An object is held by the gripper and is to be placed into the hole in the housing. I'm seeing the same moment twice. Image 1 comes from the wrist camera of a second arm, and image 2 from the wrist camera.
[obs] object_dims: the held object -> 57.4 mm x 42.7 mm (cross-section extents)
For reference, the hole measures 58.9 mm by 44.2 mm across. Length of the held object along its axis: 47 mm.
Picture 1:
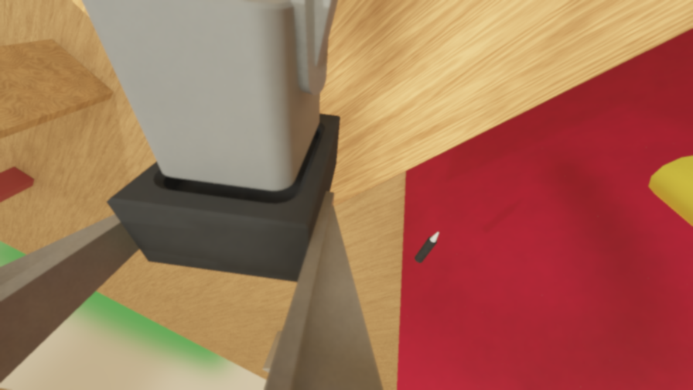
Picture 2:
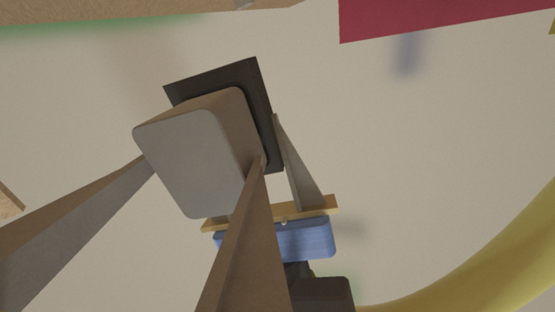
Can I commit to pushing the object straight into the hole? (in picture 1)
Yes. It's lined up and straight, so guide it straight in.
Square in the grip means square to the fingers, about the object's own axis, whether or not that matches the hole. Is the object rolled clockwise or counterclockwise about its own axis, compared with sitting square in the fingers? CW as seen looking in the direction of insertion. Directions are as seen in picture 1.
Counterclockwise
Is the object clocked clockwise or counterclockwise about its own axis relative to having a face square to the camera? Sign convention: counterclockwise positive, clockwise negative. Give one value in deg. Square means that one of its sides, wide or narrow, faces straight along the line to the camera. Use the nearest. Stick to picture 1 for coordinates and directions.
-24.8
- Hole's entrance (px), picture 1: (256, 146)
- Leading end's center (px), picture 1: (255, 141)
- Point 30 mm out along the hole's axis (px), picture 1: (243, 63)
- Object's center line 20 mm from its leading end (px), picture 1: (247, 89)
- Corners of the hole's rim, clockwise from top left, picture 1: (150, 183), (233, 111), (323, 122), (291, 202)
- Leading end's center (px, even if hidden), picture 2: (226, 135)
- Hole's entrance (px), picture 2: (227, 134)
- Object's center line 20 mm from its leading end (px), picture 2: (216, 148)
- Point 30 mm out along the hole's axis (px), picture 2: (212, 155)
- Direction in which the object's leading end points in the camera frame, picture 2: [0.08, -0.48, 0.87]
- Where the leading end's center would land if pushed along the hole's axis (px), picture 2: (227, 134)
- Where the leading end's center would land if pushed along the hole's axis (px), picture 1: (256, 145)
